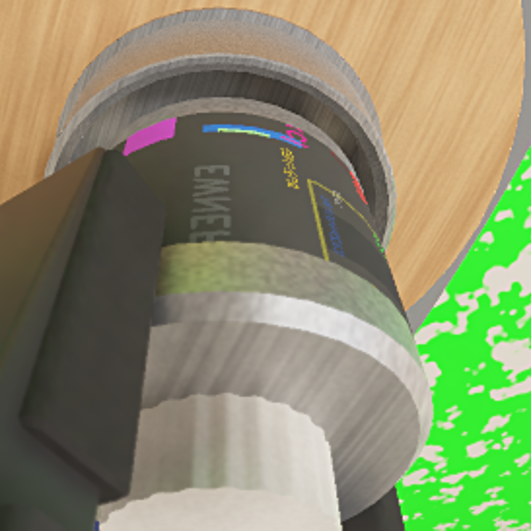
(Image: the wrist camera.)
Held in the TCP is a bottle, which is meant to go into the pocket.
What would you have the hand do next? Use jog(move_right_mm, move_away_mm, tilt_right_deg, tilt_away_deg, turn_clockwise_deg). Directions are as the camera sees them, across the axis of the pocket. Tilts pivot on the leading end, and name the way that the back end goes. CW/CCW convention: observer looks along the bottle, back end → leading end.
jog(-0.4, 1.2, 0, 0, 0)
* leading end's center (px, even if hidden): (221, 223)
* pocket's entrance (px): (218, 225)
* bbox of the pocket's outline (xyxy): [60, 74, 377, 340]
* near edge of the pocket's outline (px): (218, 74)
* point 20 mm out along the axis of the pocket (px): (218, 296)
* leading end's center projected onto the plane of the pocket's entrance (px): (221, 219)
